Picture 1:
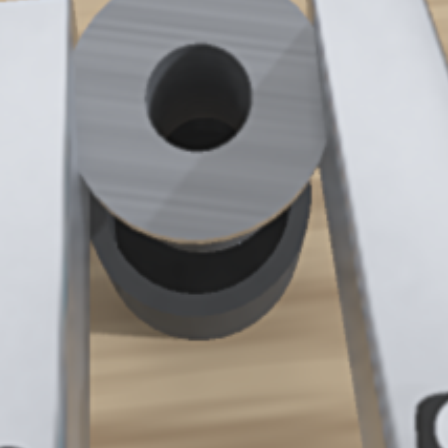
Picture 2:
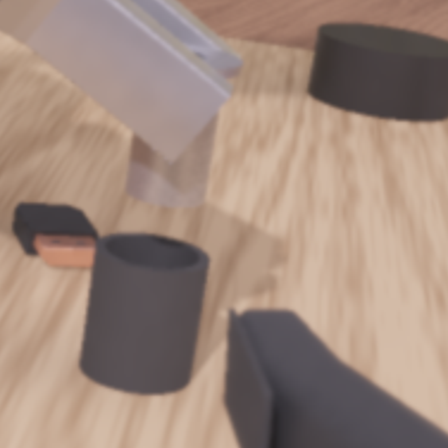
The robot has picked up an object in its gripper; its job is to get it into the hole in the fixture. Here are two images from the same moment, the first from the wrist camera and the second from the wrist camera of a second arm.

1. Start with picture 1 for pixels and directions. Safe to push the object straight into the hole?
Yes. It's lined up and straight, so push it straight in.
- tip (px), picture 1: (203,163)
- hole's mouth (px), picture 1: (198,194)
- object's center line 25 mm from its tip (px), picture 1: (199,105)
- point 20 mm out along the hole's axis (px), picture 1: (194,156)
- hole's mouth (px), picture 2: (152,251)
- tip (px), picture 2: (165,194)
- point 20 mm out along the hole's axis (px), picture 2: (167,155)
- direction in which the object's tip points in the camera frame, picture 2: [-0.12, 0.93, 0.34]
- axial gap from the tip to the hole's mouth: 12.3 mm
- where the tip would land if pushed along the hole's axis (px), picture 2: (156,253)
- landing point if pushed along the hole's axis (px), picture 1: (205,186)
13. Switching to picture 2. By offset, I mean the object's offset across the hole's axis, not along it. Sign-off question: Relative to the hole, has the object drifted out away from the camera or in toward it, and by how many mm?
In toward the camera, 0.8 mm
